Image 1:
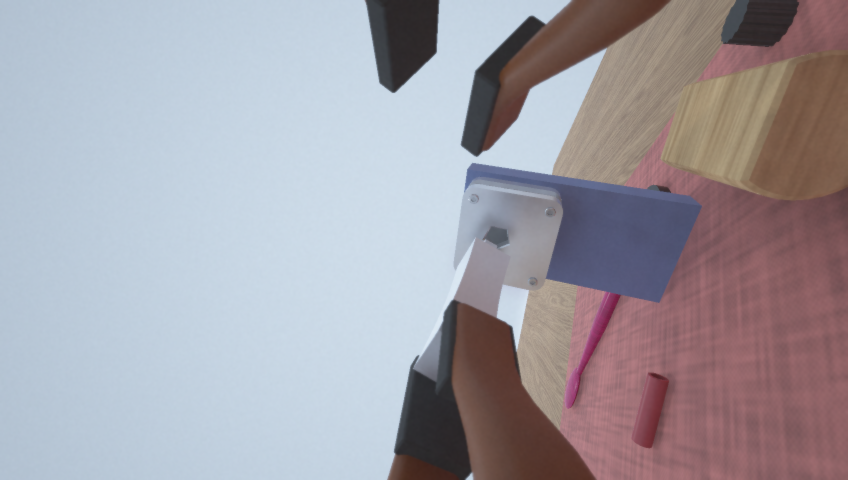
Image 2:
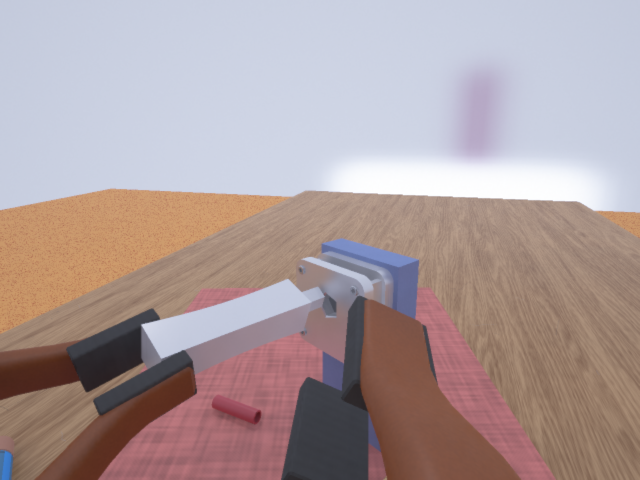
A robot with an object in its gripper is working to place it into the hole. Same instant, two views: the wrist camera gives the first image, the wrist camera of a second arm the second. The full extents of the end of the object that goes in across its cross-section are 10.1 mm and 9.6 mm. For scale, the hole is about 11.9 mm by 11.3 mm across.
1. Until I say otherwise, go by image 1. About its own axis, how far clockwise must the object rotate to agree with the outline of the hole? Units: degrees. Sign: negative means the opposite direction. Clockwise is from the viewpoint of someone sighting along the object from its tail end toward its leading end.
-20

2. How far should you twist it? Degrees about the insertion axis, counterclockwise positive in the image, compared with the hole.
+20

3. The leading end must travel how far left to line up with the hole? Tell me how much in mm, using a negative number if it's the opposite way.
-2.9

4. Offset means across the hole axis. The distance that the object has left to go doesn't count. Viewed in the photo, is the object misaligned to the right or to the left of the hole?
Left

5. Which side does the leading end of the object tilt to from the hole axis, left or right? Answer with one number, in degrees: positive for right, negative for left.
0

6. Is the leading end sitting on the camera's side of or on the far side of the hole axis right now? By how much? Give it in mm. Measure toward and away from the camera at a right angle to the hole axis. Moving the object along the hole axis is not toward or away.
far side, 6.4 mm
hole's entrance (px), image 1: [496, 238]
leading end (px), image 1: [487, 249]
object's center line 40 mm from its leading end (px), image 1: [474, 291]
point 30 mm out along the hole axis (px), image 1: [489, 267]
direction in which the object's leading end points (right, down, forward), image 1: [0.28, -0.40, 0.87]
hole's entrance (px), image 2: [328, 306]
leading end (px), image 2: [318, 296]
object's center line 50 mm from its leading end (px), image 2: [227, 329]
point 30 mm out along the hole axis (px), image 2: [278, 326]
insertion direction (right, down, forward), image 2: [0.75, -0.19, 0.64]
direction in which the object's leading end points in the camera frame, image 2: [0.75, -0.19, 0.64]
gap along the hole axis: 1.1 mm
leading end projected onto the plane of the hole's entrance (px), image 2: [319, 295]
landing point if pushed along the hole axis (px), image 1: [487, 248]
